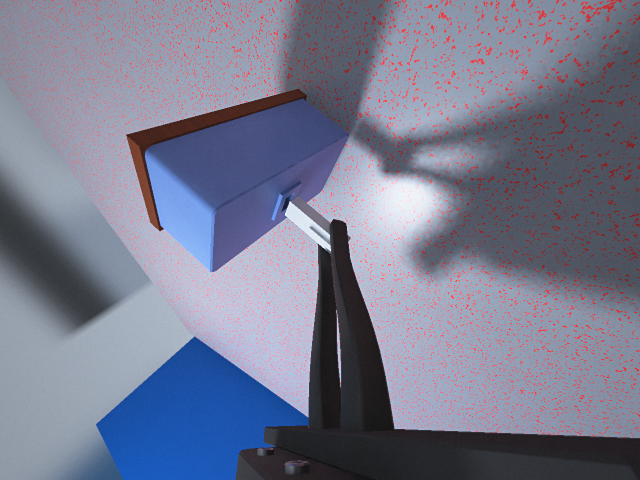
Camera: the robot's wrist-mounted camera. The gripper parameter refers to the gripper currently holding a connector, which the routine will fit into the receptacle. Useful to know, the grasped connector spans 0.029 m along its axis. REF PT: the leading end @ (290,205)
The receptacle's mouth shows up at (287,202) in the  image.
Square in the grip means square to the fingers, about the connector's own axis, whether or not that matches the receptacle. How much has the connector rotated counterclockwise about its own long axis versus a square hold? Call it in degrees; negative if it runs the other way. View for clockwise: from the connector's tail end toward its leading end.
0
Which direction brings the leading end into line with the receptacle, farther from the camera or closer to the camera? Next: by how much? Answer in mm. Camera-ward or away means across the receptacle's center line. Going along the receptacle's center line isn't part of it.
0.0 mm
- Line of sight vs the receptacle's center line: 72°
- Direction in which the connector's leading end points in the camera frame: [-0.75, -0.64, 0.13]
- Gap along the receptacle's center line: 1.8 mm
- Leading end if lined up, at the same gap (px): (290,205)
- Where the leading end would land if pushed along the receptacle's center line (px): (287,202)
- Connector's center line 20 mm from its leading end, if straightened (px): (325,234)
